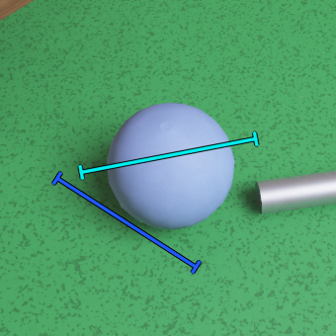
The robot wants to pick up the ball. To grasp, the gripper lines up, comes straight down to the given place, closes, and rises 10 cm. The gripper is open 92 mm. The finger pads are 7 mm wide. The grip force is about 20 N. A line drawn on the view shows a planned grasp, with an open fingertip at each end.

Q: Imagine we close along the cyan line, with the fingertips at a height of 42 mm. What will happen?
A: It's held firmly, and lifts cleanly.
